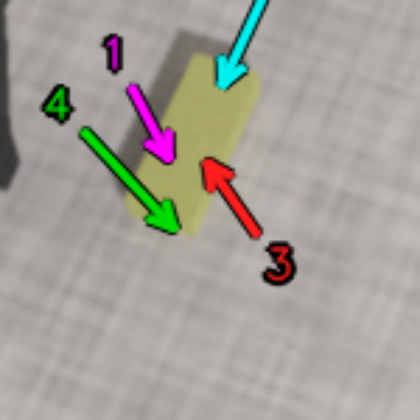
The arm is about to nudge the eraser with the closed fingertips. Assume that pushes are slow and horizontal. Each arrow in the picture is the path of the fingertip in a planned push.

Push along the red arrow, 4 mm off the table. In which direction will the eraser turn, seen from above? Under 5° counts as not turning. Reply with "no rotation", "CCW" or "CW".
CW
